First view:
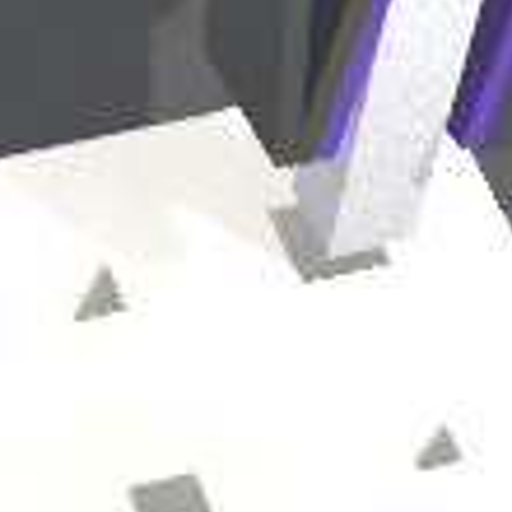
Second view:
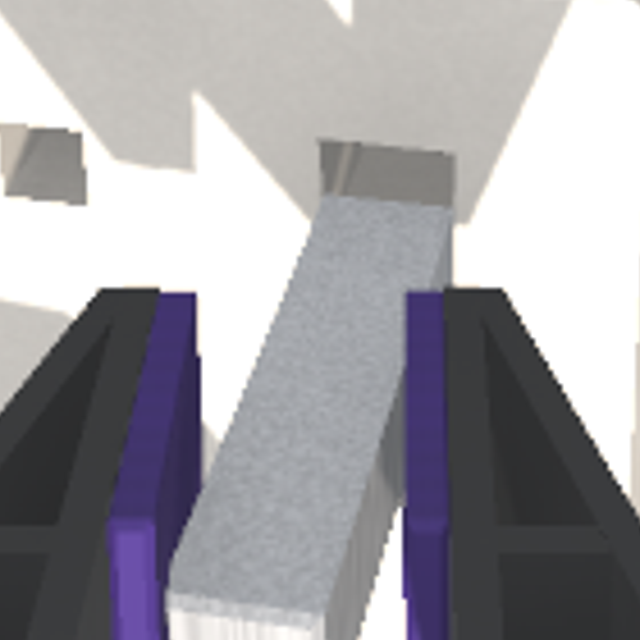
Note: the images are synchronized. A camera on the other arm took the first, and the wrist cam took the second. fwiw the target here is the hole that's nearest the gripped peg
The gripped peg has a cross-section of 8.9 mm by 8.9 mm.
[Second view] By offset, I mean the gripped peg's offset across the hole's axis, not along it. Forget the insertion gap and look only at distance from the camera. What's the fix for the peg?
Move it toward the camera.
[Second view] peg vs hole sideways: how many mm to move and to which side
1.4 mm, left
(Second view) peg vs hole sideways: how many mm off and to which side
1.4 mm, right
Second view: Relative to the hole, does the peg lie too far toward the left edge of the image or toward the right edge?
It lies too far toward the right edge.
